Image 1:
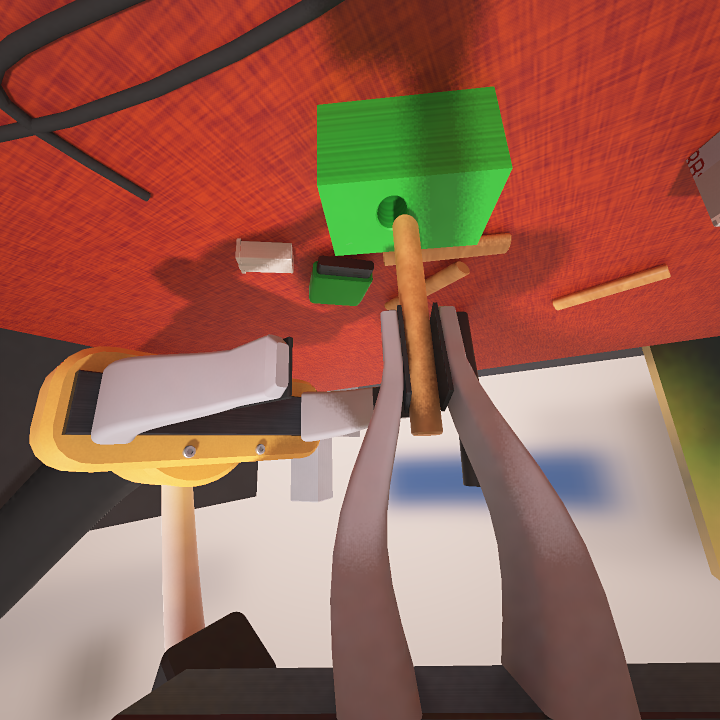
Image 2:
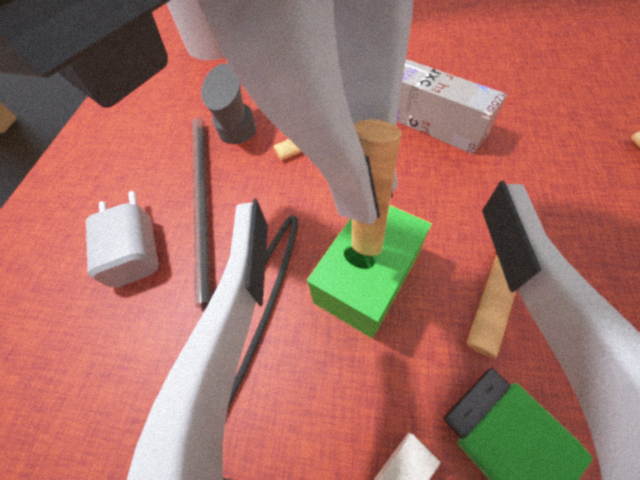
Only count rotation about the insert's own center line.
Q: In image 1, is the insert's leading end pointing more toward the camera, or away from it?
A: away
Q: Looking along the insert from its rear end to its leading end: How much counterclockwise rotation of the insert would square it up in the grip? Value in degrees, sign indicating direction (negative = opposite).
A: -12
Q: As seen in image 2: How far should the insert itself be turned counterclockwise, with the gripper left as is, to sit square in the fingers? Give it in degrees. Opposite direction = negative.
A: -12
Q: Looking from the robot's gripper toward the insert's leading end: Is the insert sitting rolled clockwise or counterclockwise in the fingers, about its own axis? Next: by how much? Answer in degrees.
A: 12 degrees counterclockwise
